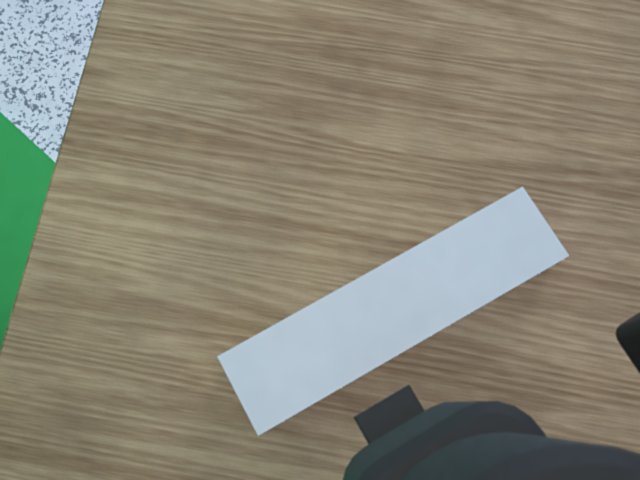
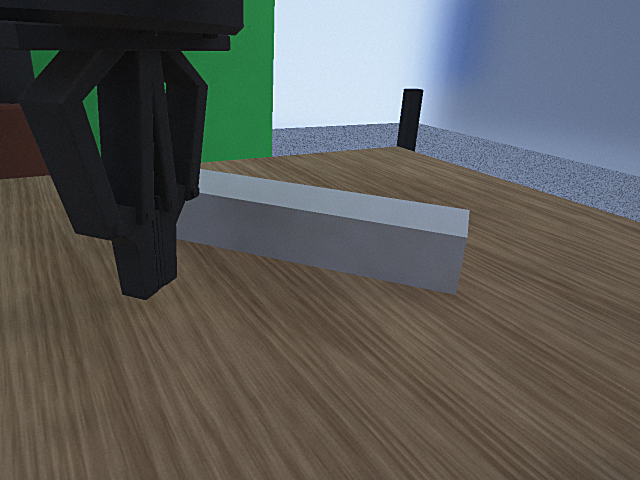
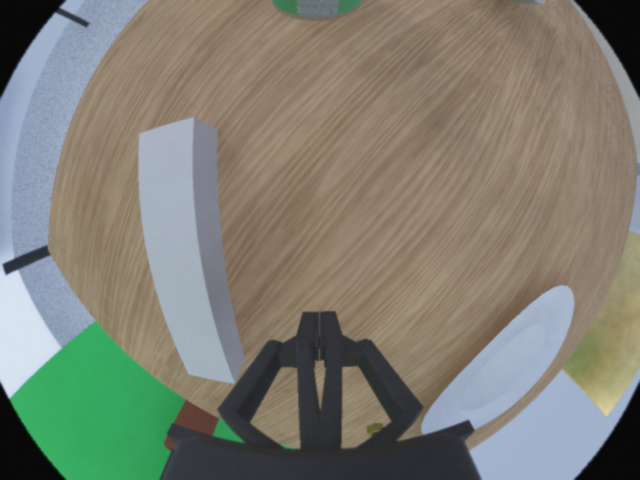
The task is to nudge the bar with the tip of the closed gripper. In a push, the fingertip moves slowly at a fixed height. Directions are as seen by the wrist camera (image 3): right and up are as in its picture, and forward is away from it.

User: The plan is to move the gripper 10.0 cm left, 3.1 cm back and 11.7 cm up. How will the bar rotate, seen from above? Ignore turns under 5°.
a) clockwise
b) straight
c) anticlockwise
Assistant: c
